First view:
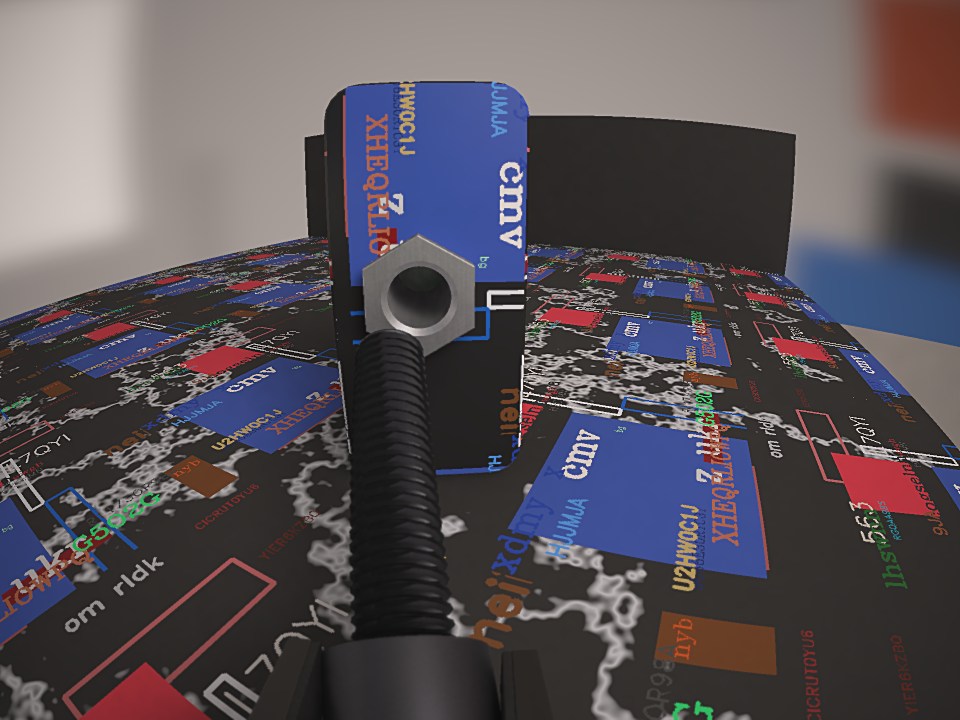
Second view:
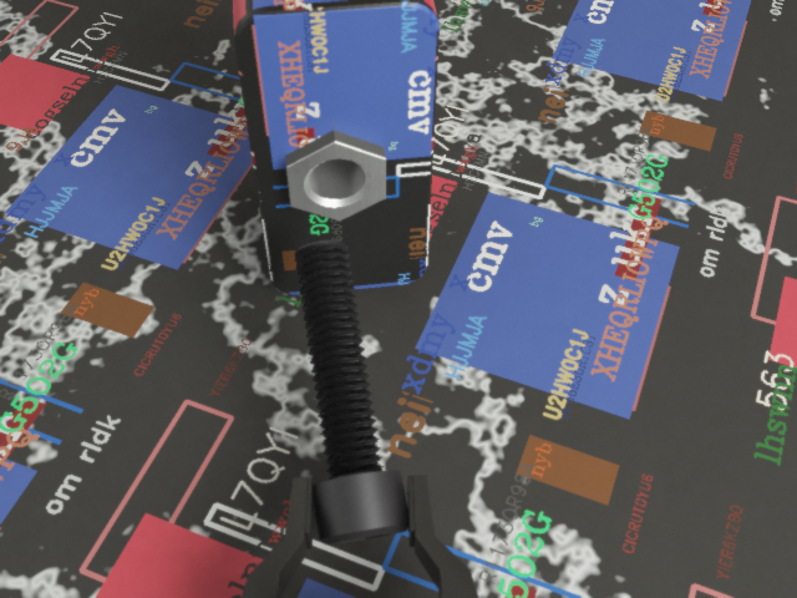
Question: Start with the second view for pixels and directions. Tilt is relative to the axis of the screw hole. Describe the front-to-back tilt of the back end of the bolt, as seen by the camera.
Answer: Leaning away from the camera

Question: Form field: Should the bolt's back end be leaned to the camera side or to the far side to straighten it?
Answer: The back end should be leaned 22° to the camera side.

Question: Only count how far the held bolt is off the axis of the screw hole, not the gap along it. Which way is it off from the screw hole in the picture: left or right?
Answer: Left

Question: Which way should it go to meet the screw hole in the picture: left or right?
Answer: Right

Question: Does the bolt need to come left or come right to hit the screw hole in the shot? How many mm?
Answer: Right, 8.9 mm

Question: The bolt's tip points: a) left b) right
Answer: a

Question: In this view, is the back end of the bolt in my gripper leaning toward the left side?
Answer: No

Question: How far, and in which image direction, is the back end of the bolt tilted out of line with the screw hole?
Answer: 2° to the right

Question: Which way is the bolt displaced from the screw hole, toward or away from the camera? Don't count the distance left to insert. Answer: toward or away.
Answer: away
